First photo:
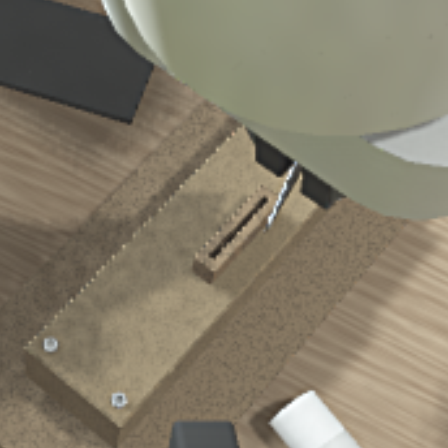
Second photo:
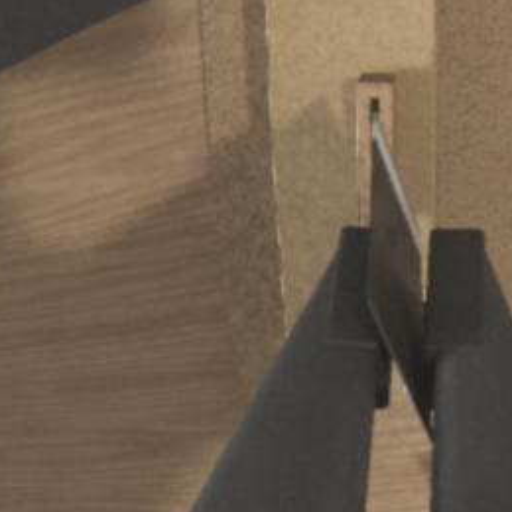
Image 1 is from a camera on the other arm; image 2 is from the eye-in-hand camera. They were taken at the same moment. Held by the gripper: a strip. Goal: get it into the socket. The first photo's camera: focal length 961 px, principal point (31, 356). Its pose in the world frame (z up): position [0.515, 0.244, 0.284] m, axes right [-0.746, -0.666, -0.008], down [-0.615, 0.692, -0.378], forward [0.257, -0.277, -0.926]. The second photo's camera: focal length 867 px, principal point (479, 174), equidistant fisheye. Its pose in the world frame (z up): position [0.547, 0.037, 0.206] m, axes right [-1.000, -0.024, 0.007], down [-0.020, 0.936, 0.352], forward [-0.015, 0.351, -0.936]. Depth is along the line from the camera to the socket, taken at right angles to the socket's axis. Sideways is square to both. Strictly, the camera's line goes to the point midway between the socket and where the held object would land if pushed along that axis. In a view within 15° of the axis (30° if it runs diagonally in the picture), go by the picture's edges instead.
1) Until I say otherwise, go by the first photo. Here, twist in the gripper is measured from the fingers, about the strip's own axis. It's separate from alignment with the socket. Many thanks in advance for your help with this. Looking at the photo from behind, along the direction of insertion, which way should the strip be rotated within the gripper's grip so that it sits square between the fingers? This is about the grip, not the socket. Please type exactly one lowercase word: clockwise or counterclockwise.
clockwise
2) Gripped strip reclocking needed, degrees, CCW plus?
-17°
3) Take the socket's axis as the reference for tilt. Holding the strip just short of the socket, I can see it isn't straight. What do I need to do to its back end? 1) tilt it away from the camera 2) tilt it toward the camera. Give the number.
1
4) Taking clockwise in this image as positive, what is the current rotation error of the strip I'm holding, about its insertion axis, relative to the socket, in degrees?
-17°
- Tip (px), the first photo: (281, 193)
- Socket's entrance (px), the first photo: (239, 227)
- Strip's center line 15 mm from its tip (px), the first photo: (294, 170)
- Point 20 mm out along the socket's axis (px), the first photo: (253, 190)
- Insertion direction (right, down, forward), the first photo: [0.01, 0.38, 0.93]
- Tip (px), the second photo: (397, 173)
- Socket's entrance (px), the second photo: (375, 160)
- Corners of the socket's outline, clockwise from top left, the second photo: (370, 97), (378, 97), (380, 219), (372, 219)
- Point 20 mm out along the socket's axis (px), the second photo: (364, 196)
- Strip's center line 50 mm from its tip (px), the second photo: (401, 343)
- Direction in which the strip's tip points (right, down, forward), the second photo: [-0.09, -0.46, 0.88]
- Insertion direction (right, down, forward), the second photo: [-0.01, -0.35, 0.94]
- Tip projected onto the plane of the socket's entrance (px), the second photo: (405, 140)
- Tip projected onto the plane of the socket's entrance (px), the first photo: (265, 229)
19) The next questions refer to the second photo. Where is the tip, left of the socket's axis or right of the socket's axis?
Right
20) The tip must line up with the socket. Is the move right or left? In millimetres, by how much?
Left, 4.9 mm
